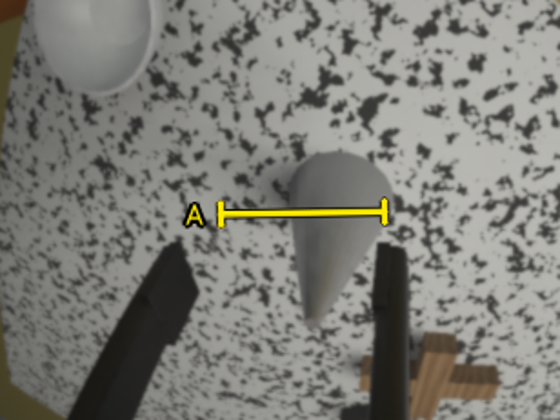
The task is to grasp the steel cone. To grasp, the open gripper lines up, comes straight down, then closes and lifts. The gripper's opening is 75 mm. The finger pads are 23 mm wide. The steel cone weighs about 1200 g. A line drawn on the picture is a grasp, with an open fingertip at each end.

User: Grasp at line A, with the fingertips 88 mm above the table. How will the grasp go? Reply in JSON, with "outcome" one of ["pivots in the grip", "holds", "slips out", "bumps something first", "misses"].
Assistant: {"outcome": "misses"}
